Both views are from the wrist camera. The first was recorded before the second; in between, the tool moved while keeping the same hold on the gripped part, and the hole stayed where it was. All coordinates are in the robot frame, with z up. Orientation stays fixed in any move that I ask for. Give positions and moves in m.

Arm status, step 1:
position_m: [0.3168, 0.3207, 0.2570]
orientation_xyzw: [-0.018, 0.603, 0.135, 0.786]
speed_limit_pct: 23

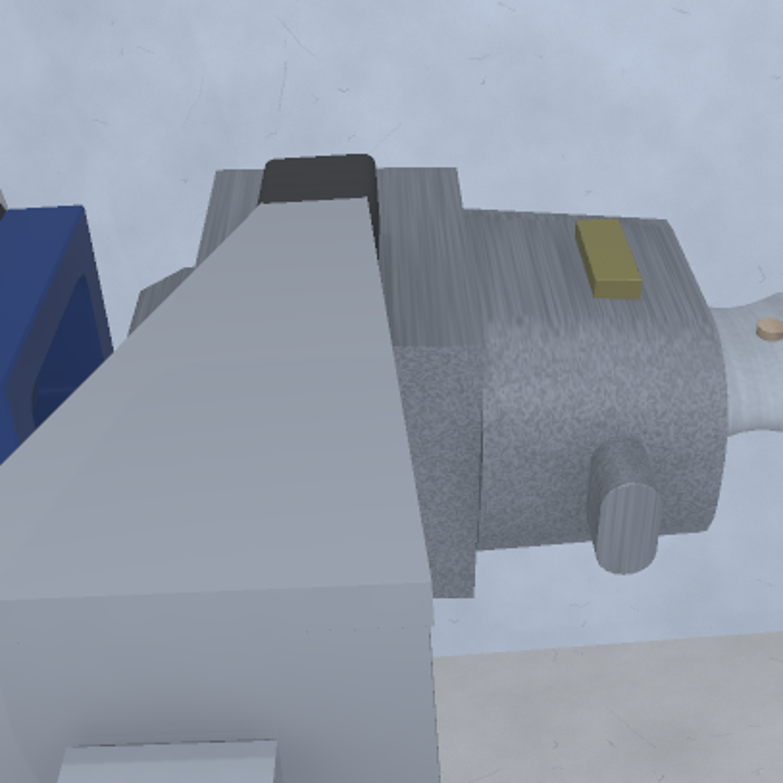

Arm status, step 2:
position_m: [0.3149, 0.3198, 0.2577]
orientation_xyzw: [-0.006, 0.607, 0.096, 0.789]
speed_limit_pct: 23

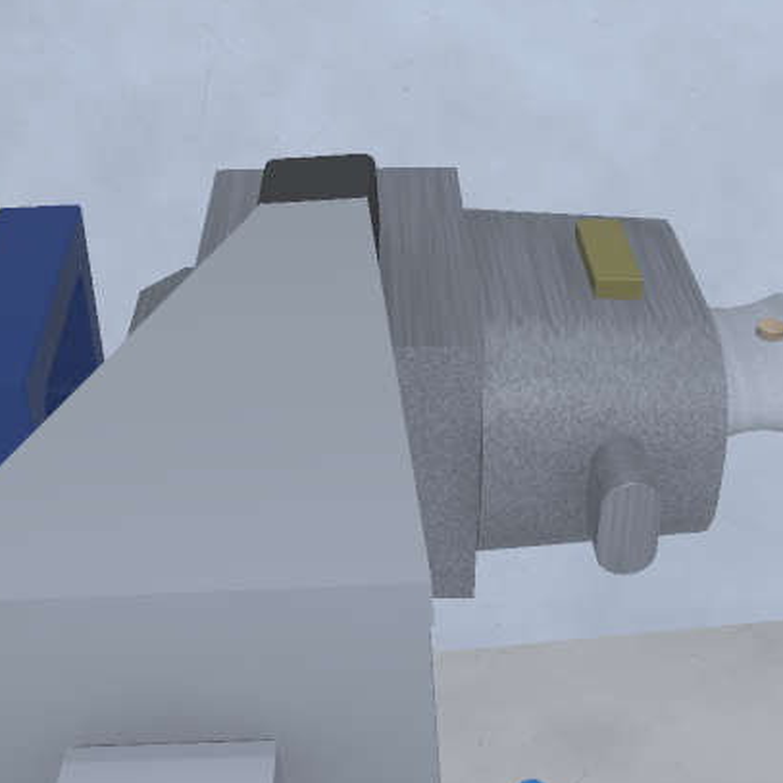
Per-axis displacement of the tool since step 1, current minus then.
[-0.0019, -0.0009, 0.0007]

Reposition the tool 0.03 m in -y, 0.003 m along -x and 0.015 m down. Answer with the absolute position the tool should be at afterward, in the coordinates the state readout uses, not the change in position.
[0.3119, 0.2898, 0.2427]

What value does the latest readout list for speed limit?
23%
